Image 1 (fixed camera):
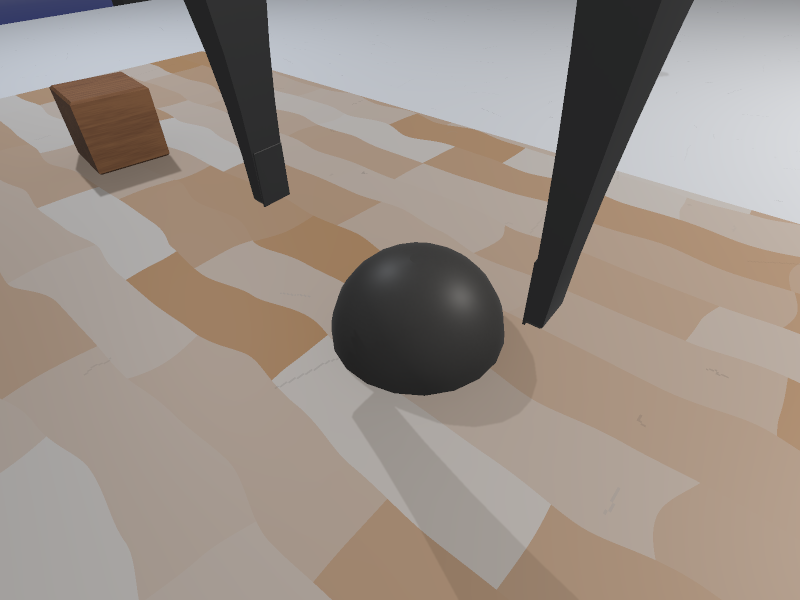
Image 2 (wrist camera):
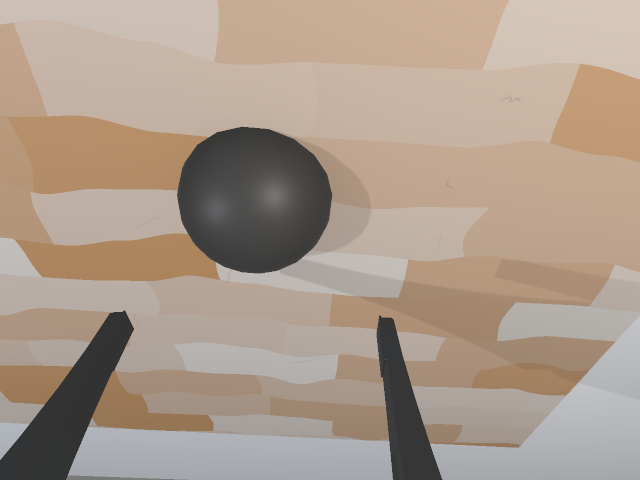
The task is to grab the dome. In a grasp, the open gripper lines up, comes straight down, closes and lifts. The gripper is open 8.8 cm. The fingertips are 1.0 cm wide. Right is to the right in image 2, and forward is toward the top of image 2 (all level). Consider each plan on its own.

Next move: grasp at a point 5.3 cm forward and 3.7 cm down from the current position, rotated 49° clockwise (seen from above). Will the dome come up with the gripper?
No

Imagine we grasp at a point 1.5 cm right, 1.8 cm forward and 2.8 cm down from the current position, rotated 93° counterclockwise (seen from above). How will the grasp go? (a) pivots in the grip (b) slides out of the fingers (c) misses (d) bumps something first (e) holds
b

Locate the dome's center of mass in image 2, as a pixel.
[252, 214]
